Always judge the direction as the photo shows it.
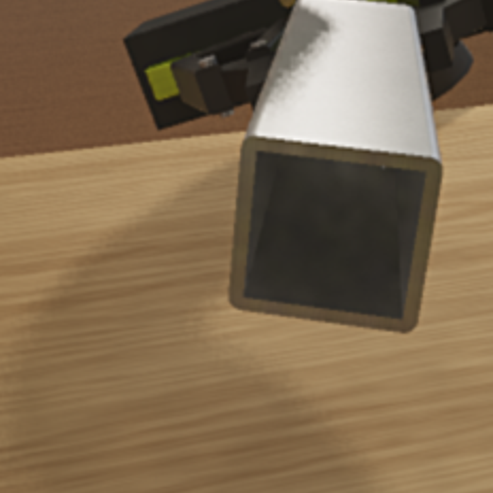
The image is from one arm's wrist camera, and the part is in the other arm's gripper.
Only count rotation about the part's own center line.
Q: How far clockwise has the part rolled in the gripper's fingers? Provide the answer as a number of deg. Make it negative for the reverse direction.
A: 24

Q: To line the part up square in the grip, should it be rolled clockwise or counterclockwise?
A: counterclockwise
